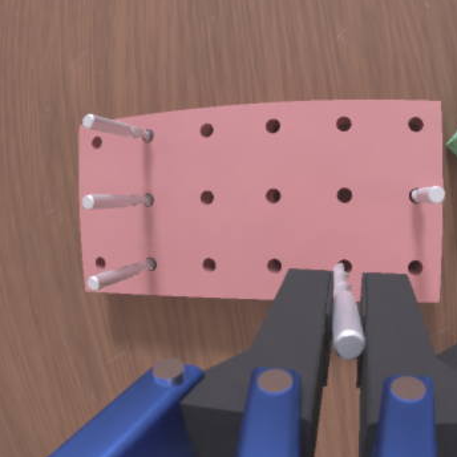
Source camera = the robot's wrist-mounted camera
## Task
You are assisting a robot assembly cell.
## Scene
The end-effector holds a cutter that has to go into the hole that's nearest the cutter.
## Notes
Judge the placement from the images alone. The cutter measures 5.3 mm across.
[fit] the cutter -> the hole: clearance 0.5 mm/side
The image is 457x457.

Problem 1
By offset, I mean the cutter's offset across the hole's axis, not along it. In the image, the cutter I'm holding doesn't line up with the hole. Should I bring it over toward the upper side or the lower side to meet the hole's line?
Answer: lower
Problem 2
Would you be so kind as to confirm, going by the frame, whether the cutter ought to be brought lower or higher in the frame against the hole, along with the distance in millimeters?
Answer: Lower, 5.7 mm
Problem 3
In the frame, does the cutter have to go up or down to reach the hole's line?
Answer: It has to go down in the frame.
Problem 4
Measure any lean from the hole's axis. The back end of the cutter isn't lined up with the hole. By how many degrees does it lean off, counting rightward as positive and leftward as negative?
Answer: +5°
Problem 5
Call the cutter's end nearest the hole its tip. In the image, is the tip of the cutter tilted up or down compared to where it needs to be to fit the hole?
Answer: up
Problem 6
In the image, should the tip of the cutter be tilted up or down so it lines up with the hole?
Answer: down
